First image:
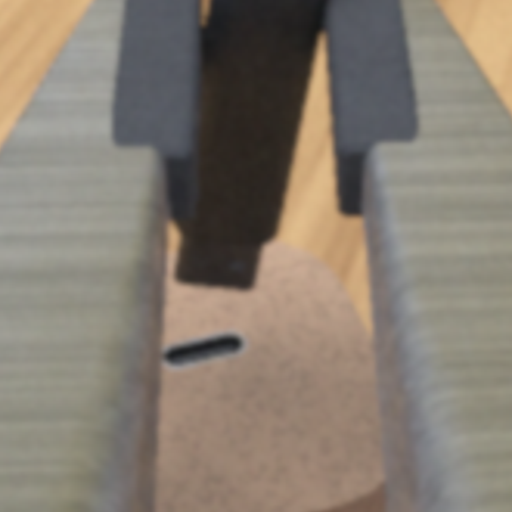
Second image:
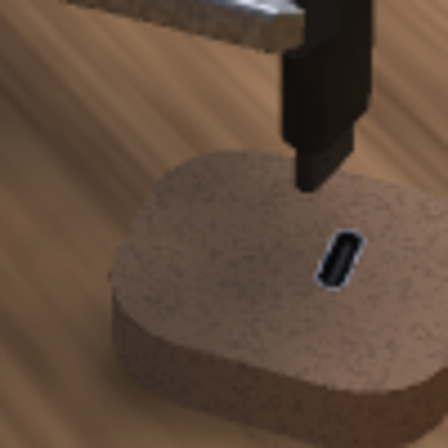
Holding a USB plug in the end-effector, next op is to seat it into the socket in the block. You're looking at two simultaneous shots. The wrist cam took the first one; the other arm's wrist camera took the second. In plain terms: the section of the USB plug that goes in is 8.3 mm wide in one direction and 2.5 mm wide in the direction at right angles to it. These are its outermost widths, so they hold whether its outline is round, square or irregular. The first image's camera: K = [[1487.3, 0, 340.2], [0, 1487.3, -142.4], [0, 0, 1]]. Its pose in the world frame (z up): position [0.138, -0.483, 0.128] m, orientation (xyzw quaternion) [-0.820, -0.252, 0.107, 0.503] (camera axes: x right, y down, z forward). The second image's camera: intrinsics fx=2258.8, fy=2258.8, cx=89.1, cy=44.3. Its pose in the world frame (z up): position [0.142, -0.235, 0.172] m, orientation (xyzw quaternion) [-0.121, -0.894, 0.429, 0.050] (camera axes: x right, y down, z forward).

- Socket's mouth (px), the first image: [204, 349]
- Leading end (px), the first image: [214, 281]
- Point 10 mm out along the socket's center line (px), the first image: [207, 278]
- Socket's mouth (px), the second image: [339, 259]
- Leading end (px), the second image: [324, 167]
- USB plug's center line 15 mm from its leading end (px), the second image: [326, 63]
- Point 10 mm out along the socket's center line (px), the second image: [345, 187]
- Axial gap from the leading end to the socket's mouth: 11.8 mm
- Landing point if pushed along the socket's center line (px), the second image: [318, 252]
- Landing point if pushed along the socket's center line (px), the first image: [209, 366]
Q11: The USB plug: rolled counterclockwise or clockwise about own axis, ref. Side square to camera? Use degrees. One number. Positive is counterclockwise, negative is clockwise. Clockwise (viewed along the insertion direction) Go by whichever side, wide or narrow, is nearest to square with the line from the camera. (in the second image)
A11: -35
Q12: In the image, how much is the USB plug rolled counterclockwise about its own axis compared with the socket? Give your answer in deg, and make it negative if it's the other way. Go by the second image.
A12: -18
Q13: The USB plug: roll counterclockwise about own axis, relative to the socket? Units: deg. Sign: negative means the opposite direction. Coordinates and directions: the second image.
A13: -18
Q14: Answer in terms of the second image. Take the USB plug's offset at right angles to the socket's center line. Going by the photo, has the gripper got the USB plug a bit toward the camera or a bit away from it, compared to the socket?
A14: A bit away from the camera, 0.7 mm.
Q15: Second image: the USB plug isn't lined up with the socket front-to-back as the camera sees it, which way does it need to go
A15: forward, toward the camera
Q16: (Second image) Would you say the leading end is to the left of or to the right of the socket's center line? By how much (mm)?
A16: Left, 2.3 mm
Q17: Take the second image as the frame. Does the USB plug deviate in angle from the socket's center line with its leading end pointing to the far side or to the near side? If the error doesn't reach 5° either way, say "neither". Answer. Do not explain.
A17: Far side
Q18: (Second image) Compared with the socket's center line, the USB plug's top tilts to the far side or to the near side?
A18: Near side
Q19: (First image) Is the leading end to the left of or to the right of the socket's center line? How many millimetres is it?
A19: Right, 0.7 mm
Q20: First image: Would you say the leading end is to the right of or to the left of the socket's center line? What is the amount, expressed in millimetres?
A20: Right, 0.7 mm
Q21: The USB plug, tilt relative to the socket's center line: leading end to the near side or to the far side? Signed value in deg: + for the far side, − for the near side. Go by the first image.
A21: -2
